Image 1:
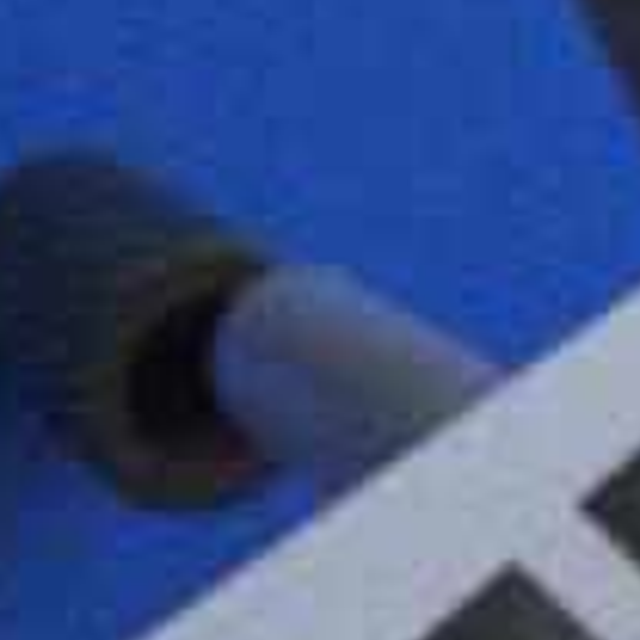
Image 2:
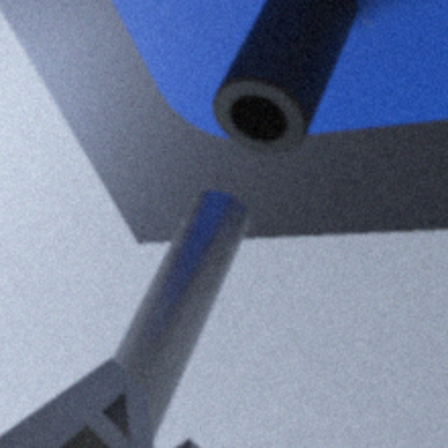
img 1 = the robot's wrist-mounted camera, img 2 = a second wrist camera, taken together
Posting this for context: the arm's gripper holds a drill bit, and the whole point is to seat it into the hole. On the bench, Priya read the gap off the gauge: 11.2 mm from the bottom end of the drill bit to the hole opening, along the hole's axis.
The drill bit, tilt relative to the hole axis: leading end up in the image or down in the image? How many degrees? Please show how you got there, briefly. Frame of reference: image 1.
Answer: Leading end at [292, 351]
10 mm back along its center line: [381, 414]
If it were straight, that would be at [381, 414]
The difference has a component of 0.0 px down in the image
At about 29.17 px/mm, that's 0.0 / 29.17 = 0.0 mm
Its back end leans asin(0.0 / 10) = 0° that way
Answer: 0°

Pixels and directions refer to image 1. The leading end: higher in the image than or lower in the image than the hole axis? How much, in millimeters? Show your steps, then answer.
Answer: Leading end at [292, 351], hole at [206, 380]
Gap along the axis ≈ 11.2 mm
Pushed straight in, it lands at [207, 290]
Its miss has a component of 90.4 px up in the image
Scale that way ≈ 24.76 px/mm
Offset = 90.4 / 24.76 = 3.7 mm
Answer: higher, 3.7 mm

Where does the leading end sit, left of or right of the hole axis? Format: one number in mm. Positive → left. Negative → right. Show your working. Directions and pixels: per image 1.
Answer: Leading end at [292, 351], hole at [206, 380]
Gap along the axis ≈ 11.2 mm
Pushed straight in, it lands at [207, 290]
Its miss has a component of 0.7 px right
Scale that way ≈ 23.92 px/mm
Offset = 0.7 / 23.92 = 0.0 mm
Answer: 0.0
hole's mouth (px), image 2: [258, 118]
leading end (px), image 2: [222, 208]
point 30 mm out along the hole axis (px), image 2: [159, 322]
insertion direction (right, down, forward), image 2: [0.40, -0.61, 0.68]
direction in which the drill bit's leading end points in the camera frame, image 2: [0.40, -0.61, 0.68]
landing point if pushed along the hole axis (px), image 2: [254, 141]
